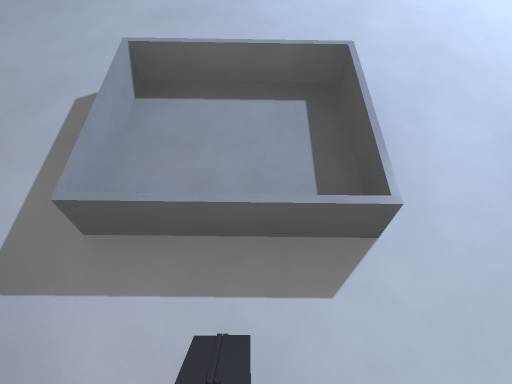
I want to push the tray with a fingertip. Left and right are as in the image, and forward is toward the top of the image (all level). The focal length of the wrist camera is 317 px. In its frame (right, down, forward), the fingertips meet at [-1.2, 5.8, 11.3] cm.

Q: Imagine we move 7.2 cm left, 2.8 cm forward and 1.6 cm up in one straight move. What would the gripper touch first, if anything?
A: Nothing

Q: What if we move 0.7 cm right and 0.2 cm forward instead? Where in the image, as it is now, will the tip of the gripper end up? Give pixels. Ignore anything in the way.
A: [243, 345]
